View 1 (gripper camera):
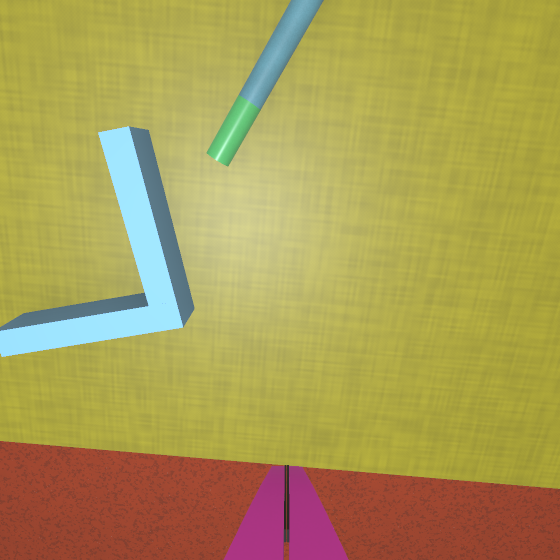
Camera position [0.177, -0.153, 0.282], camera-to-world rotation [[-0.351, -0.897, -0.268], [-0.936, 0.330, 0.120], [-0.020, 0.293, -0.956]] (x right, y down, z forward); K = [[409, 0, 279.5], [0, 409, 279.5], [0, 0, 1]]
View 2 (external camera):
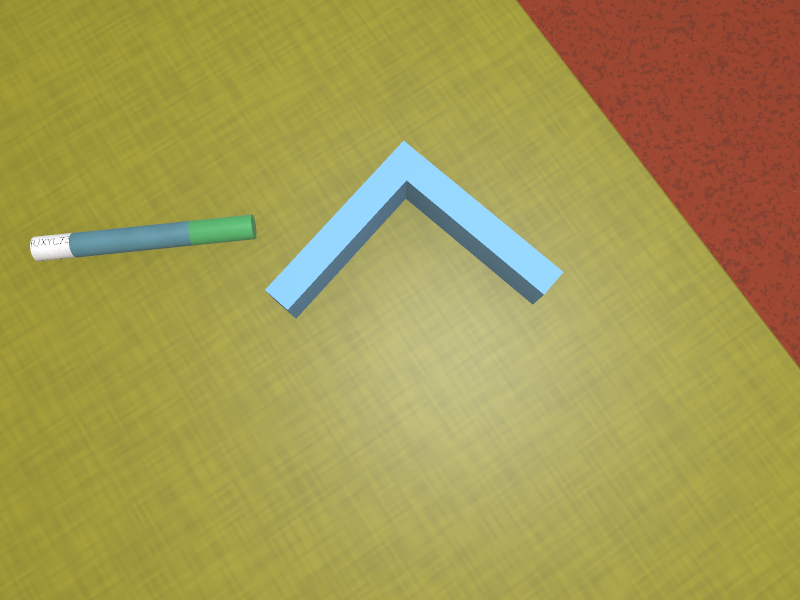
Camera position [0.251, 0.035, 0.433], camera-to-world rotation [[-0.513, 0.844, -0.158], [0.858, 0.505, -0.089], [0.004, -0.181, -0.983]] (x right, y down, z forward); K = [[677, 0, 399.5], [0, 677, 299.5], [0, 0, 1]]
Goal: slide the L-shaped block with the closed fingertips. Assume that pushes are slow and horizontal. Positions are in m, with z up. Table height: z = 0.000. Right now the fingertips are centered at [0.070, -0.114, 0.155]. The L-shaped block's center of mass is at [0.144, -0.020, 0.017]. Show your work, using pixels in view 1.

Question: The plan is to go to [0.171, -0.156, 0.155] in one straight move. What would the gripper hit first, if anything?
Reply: Path of the gripper's tip: [286, 470] to [303, 171]
Height above the table: 0.155 m to 0.155 m
Nothing is in the way.
Answer: Nothing
